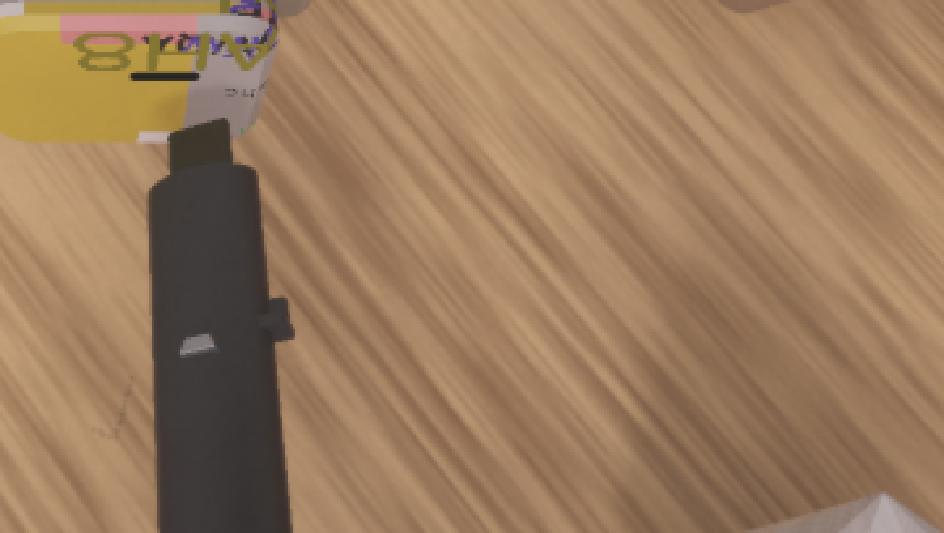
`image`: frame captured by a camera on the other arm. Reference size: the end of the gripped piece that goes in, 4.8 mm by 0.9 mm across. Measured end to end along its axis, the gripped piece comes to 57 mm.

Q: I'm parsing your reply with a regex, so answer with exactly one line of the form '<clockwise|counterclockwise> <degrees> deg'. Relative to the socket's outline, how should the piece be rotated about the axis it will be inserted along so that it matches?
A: clockwise 25 deg

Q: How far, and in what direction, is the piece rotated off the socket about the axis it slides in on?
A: 25 degrees counterclockwise

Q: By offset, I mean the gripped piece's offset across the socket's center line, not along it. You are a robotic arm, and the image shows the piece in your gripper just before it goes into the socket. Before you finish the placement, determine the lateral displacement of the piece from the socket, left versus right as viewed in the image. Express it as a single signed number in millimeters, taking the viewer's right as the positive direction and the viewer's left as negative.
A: +2.4 mm

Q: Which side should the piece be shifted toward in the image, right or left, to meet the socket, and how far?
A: Left, 2.4 mm

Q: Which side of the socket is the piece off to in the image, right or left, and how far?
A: Right, 2.4 mm

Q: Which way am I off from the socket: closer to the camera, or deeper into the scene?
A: Closer to the camera.

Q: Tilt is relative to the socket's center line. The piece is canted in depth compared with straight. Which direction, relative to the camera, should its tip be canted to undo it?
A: Toward the camera

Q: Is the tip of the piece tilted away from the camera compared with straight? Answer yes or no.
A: yes
